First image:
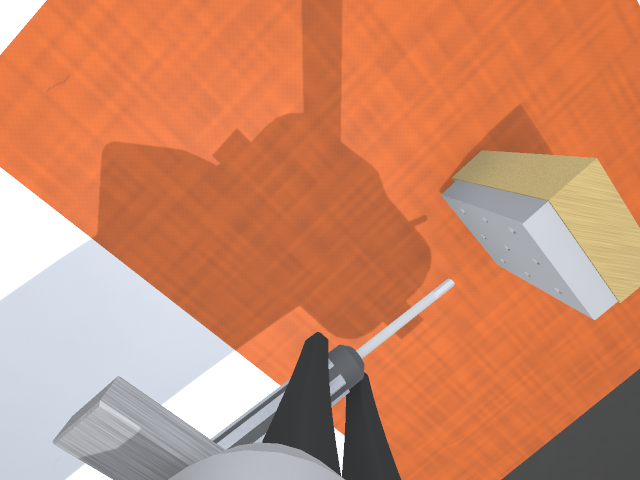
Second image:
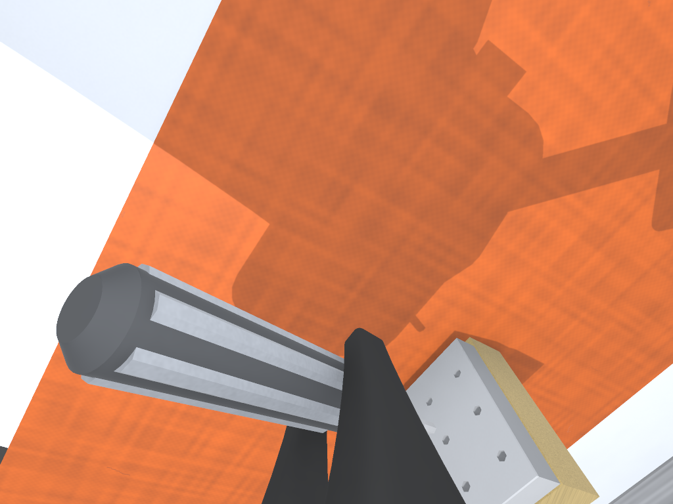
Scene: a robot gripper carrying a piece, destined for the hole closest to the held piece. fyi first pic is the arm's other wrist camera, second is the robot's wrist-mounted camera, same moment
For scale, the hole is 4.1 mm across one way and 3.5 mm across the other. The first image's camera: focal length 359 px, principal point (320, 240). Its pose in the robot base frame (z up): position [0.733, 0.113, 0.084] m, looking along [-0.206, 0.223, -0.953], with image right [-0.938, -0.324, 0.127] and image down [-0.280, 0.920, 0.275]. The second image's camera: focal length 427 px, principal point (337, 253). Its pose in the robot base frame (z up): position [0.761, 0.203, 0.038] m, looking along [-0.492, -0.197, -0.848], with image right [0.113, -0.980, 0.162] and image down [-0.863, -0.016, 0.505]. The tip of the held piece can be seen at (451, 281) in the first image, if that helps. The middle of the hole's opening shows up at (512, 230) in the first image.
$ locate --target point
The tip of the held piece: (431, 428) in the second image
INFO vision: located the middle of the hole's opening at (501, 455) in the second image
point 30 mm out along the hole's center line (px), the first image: (454, 280)
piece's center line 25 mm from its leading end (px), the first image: (407, 316)
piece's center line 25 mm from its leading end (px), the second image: (399, 417)
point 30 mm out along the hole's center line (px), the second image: (439, 434)
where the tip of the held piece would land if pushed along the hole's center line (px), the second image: (493, 450)
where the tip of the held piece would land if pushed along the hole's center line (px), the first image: (509, 231)
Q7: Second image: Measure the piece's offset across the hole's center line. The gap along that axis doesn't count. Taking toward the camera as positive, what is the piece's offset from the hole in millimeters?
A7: -3.5 mm
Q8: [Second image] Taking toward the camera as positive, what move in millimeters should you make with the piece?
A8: 3.5 mm
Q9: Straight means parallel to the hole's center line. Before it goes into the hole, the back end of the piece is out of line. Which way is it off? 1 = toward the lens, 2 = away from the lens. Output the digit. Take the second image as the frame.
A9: 1
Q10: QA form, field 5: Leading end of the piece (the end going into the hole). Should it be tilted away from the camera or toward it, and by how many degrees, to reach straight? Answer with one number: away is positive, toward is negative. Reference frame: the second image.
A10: -26°
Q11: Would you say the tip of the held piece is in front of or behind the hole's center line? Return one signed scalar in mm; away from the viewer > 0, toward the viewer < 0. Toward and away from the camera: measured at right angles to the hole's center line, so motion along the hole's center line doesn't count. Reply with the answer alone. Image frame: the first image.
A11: 3.6
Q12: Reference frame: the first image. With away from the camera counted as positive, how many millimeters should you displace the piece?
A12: -3.6 mm
